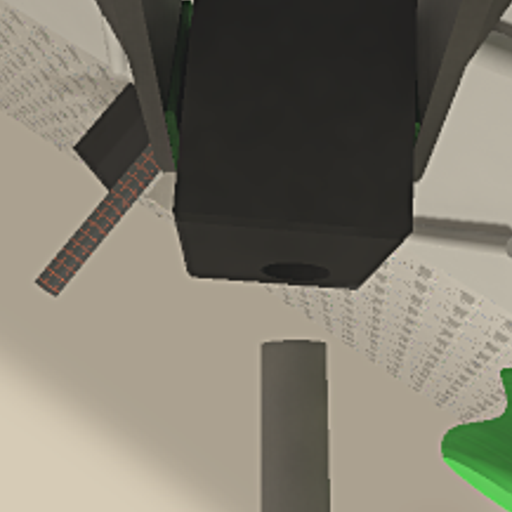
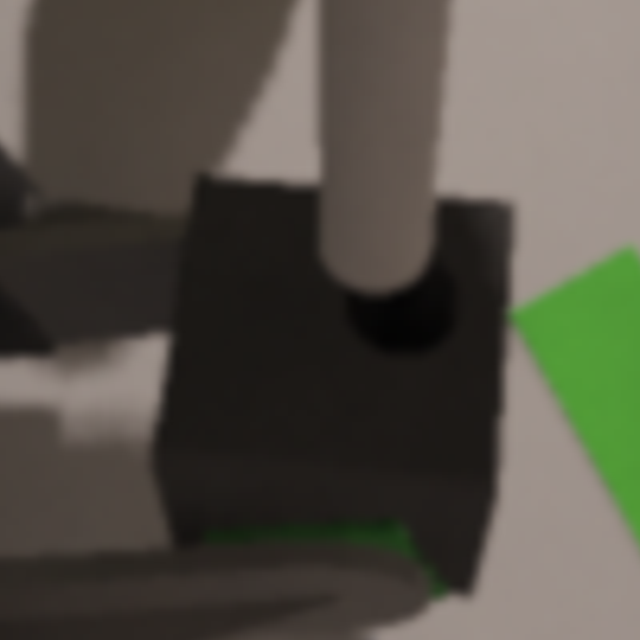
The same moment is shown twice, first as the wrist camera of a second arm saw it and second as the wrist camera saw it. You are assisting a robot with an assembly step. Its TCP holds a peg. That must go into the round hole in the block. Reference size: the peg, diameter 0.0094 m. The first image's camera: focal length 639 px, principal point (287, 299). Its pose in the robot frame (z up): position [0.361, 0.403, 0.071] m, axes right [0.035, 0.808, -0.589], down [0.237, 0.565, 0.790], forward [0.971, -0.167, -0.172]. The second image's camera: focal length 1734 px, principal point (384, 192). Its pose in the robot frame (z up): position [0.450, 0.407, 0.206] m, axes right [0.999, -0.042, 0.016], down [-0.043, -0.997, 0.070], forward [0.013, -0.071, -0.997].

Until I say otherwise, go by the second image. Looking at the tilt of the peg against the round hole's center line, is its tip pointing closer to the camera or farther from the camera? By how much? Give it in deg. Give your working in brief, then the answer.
Tip at (375, 243)
30 mm back along its center line: (383, 22)
If it were straight, that would be at (383, 46)
The difference has a component of 24.7 px farther from the camera
At about 11.96 px/mm, that's 24.7 / 11.96 = 2.1 mm
Its rear end leans asin(2.1 / 30) = 4° that way, so its tip points closer to the camera
Answer: 4° closer
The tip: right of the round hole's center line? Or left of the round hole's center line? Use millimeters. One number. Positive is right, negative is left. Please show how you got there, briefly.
Tip at (375, 243), round hole at (403, 302)
Gap along the axis ≈ 11.3 mm
Pushed straight in, it lands at (372, 300)
Its miss has a component of 31.2 px left
Scale that way ≈ 11.09 px/mm
Offset = 31.2 / 11.09 = 2.8 mm
Answer: -2.8
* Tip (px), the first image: (293, 344)
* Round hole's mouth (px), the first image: (295, 272)
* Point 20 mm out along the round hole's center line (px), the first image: (288, 407)
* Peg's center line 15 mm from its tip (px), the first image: (294, 453)
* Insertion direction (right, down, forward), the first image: [0.06, -0.98, 0.20]
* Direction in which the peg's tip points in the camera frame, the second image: [-0.02, 0.54, 0.84]
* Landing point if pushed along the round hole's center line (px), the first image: (297, 267)
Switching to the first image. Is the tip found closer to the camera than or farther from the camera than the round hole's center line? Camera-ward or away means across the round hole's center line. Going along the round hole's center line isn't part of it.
Closer
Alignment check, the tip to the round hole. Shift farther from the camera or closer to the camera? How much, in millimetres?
2.8 mm farther
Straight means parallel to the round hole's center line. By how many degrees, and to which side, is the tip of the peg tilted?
4° to the left
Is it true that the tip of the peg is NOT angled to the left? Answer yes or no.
no
